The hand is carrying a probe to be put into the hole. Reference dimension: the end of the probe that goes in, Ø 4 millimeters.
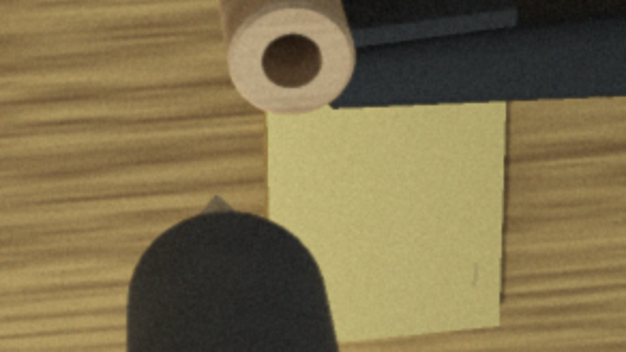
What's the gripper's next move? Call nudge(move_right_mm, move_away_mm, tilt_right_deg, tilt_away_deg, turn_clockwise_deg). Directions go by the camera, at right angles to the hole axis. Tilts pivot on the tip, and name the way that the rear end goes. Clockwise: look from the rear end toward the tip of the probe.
nudge(7.1, -4.1, 0, 8, 0)
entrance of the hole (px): (292, 61)
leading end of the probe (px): (216, 199)
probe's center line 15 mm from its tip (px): (226, 297)
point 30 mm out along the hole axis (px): (346, 298)
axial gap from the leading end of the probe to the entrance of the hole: 10.4 mm
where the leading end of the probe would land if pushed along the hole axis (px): (207, 125)
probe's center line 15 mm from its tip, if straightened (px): (233, 328)
